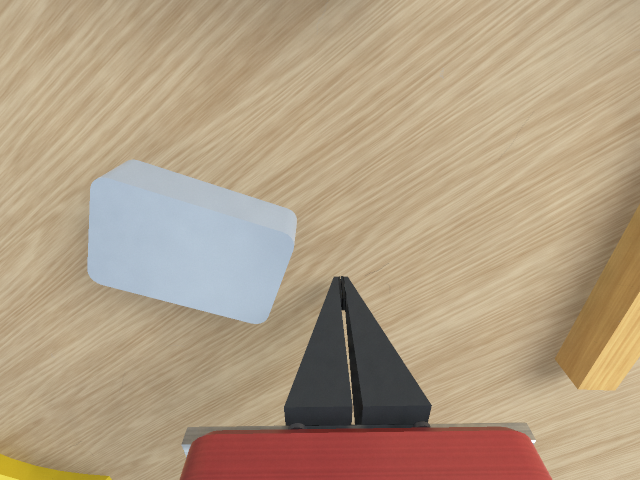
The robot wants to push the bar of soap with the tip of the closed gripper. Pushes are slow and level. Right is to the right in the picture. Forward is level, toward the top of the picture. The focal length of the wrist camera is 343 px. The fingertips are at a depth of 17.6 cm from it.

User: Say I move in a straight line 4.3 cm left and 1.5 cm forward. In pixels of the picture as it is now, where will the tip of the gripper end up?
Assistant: [254, 256]

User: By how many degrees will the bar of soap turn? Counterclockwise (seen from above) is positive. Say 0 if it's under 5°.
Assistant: 0

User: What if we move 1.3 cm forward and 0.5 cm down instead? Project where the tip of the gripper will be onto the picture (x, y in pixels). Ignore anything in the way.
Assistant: [340, 255]

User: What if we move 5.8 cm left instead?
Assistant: [226, 282]
